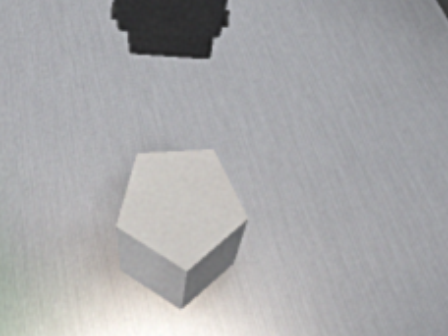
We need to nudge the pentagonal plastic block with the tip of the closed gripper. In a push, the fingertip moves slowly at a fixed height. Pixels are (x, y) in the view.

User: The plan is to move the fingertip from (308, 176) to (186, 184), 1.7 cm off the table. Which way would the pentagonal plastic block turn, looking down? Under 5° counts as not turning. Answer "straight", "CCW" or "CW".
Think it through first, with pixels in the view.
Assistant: In the view, it goes mostly left.
The center of mass is at (177, 226). Projected to the push's height, it's at (177, 231).
The push's line passes above the center of mass.
Pushing left, above the center of mass, turns it counterclockwise.
Answer: CCW
